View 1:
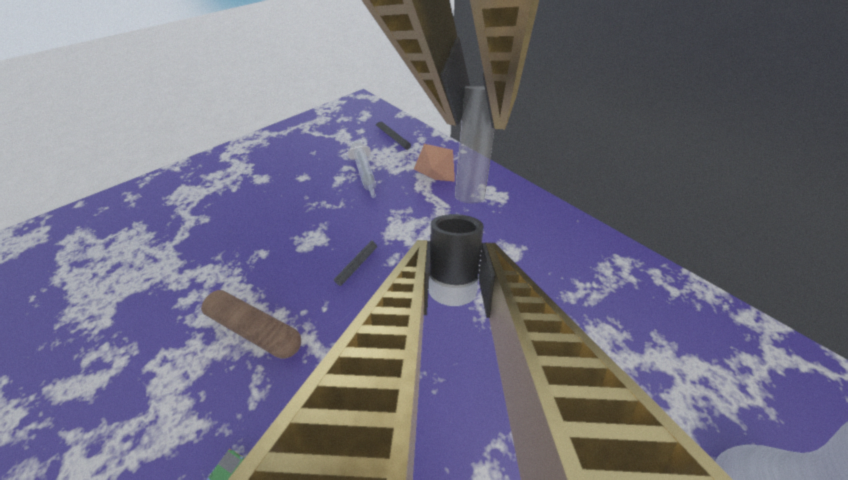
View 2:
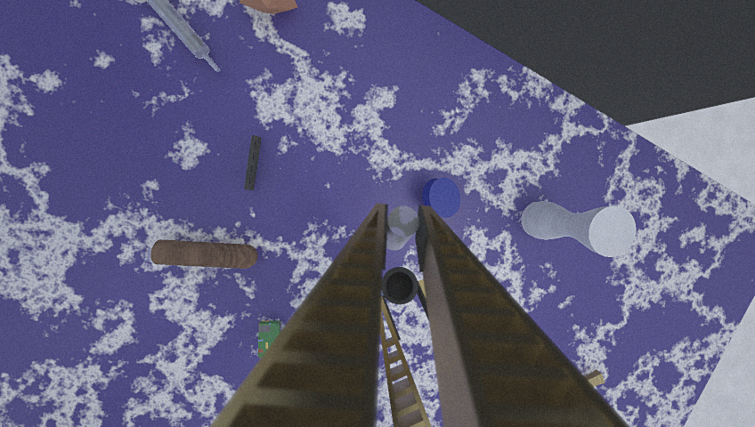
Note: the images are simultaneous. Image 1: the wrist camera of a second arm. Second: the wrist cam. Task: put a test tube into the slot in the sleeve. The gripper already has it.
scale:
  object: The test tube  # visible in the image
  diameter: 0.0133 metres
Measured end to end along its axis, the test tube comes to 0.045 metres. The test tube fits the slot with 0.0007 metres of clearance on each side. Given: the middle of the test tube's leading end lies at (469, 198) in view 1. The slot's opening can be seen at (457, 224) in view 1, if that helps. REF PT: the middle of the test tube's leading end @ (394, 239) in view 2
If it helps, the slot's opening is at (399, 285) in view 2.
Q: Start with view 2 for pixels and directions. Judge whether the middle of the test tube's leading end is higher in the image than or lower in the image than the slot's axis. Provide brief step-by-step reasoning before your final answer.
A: Tip at (394, 239), slot at (399, 285)
Gap along the axis ≈ 1.8 mm
Pushed straight in, it lands at (393, 239)
Its miss has a component of 45.6 px up in the image
Scale that way ≈ 1.79 px/mm
Offset = 45.6 / 1.79 = 25.5 mm
Answer: higher

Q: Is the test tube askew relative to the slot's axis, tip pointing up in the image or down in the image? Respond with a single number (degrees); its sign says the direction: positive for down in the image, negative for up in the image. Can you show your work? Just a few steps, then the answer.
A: Tip at (394, 239)
30 mm back along its center line: (399, 228)
If it were straight, that would be at (397, 226)
The difference has a component of 2.1 px down in the image
At about 2.07 px/mm, that's 2.1 / 2.07 = 1.0 mm
Its rear end leans asin(1.0 / 30) = 2° that way, so its tip points up in the image
Answer: -2

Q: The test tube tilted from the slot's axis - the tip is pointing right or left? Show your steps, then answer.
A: Tip at (394, 239)
30 mm back along its center line: (399, 228)
If it were straight, that would be at (397, 226)
The difference has a component of 2.6 px right
At about 2.13 px/mm, that's 2.6 / 2.13 = 1.2 mm
Its rear end leans asin(1.2 / 30) = 2° that way, so its tip points left
Answer: left

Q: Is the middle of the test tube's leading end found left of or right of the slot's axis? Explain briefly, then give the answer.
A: Tip at (394, 239), slot at (399, 285)
Gap along the axis ≈ 1.8 mm
Pushed straight in, it lands at (393, 239)
Its miss has a component of 5.0 px left
Scale that way ≈ 1.78 px/mm
Offset = 5.0 / 1.78 = 2.8 mm
Answer: left
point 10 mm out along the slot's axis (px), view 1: (458, 199)
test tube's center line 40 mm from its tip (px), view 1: (480, 101)
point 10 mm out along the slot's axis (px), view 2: (401, 284)
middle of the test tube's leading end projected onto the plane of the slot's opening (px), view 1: (469, 202)
